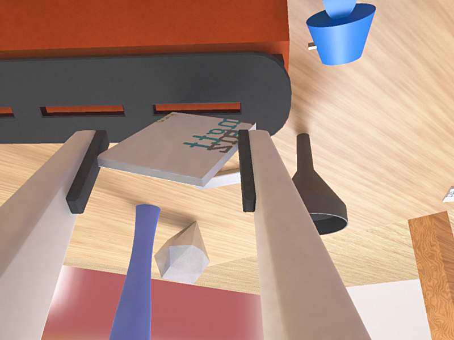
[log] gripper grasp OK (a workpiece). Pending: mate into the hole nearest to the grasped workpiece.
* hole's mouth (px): (196, 109)
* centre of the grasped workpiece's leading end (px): (213, 120)
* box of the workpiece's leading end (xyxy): [173, 111, 256, 130]
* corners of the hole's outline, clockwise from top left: (152, 105), (239, 103), (240, 113), (153, 114)
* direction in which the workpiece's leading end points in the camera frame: [0.37, -0.42, 0.83]
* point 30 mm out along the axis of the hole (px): (176, 162)
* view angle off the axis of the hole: 24°
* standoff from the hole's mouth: 7 mm
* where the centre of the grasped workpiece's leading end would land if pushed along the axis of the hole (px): (215, 110)
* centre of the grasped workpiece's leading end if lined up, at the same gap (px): (192, 118)
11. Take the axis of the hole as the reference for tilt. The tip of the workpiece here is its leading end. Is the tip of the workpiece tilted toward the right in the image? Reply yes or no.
yes
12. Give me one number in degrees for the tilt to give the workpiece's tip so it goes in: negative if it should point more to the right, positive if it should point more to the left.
+18°
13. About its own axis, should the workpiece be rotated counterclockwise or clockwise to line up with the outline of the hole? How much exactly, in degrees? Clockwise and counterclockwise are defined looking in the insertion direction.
2° counterclockwise
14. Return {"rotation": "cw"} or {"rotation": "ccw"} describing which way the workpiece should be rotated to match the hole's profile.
{"rotation": "ccw"}
